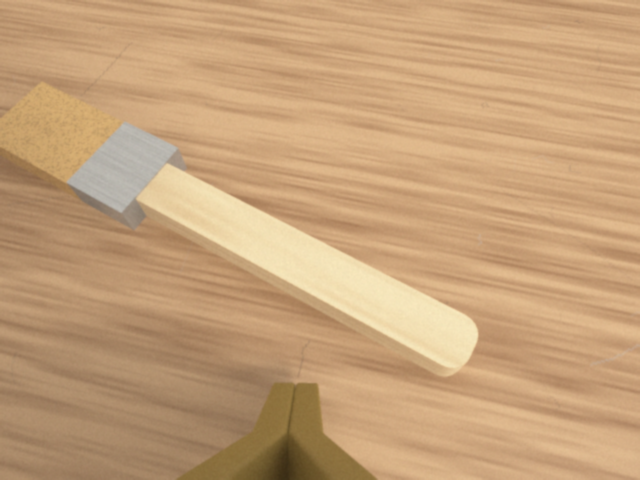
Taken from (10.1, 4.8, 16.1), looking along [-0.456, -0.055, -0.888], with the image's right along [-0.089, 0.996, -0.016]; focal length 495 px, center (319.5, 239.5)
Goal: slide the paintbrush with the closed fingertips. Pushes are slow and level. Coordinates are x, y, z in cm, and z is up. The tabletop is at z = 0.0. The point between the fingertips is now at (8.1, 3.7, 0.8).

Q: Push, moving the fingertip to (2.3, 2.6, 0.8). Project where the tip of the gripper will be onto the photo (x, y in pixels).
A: (284, 240)

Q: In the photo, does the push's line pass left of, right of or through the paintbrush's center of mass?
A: Right of it

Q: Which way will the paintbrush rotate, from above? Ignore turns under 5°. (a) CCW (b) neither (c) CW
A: a
